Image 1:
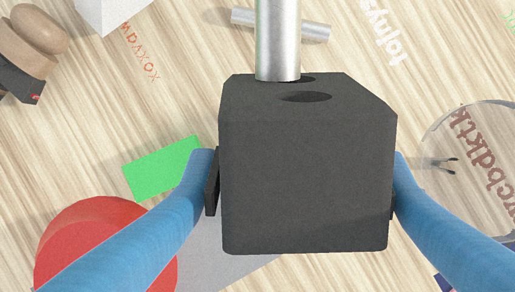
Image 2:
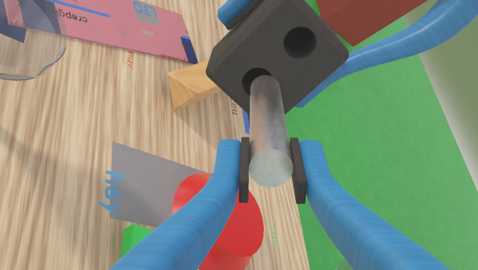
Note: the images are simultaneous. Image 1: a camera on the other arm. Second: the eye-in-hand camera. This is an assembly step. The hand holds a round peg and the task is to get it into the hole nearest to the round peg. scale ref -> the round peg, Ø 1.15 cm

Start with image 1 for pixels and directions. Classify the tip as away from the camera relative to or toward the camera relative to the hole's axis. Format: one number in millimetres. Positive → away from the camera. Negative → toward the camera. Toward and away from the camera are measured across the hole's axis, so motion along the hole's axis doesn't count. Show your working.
Image 1: tip at (277, 77), hole at (292, 79)
Image 2: tip at (265, 89), hole at (257, 82)
Let g be the gap along the axis, d the offset away from image 1's camera, and s the offset to the right in image 1
s ≈ -3.7 mm
In image 1 it looks 0.3 mm out along the axis: 0.99 g + 0.17 d = 0.3
In image 2 it looks 2.8 mm across the axis (right is positive): -0.79 d - 0.61 s = 2.8
Solving: g = 0.4 mm, d = -0.7 mm
So: -0.7

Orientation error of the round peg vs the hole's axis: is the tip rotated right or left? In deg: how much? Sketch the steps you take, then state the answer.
Tip at (277, 77)
10 mm back along its center line: (277, 37)
If it were straight, that would be at (277, 37)
The difference has a component of 0.0 px left
At about 4.04 px/mm, that's 0.0 / 4.04 = 0.0 mm
Its back end leans asin(0.0 / 10) = 0° that way
So: 0 deg

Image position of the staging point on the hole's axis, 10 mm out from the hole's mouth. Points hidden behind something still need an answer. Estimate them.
(292, 39)

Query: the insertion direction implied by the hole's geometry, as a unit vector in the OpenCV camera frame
[0.01, 0.96, 0.30]

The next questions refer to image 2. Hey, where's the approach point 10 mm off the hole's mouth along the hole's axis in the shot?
(258, 91)

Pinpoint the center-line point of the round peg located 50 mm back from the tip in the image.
(269, 149)

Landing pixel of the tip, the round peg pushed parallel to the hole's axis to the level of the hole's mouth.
(265, 88)

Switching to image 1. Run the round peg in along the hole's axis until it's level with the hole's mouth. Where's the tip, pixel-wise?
(277, 79)

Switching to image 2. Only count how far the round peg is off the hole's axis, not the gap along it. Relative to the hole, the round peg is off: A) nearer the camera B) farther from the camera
B

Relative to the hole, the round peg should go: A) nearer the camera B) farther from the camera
A
